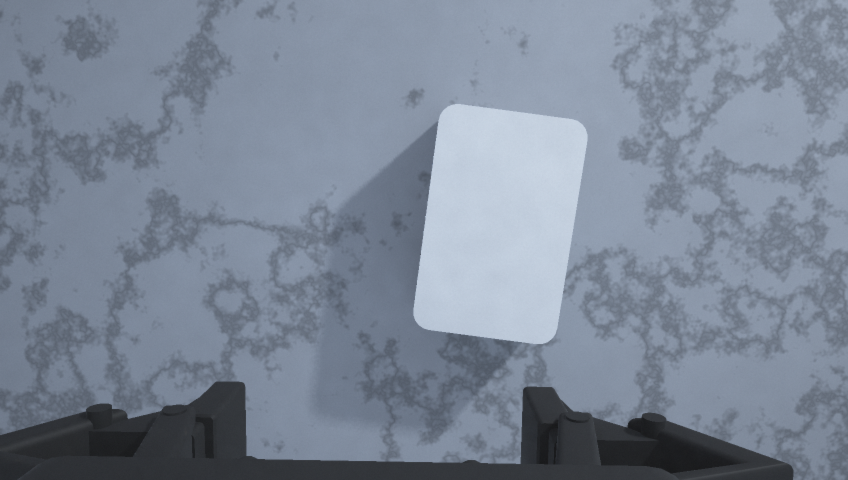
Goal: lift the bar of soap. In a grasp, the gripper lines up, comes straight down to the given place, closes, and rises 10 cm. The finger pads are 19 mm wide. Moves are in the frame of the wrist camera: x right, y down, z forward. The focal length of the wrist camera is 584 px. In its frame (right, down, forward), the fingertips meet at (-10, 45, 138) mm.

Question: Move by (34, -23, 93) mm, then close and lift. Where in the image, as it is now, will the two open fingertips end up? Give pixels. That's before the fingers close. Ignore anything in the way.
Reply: (404, 293) and (568, 296)

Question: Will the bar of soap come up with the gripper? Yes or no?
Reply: Yes

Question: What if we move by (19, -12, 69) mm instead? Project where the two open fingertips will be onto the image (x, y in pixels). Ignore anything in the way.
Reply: (358, 330) and (542, 333)

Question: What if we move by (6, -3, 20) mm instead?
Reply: (292, 393) and (532, 397)

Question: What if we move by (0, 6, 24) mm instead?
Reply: (273, 419) and (506, 423)
